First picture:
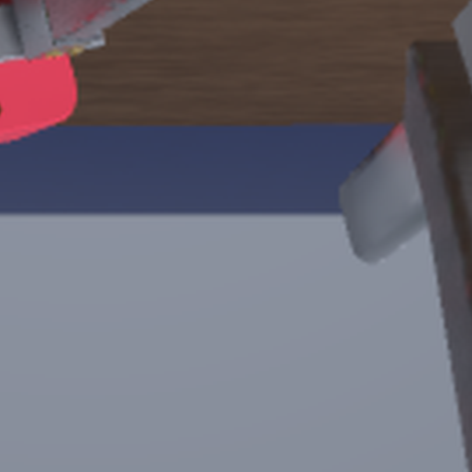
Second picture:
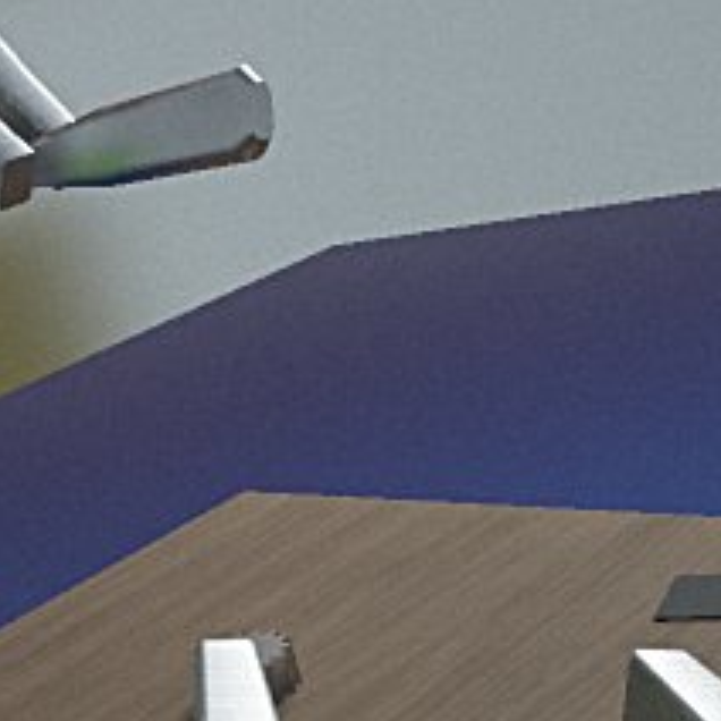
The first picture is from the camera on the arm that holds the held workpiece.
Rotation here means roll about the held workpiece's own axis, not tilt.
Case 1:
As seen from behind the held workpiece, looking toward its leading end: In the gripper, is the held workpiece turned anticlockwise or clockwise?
Anticlockwise
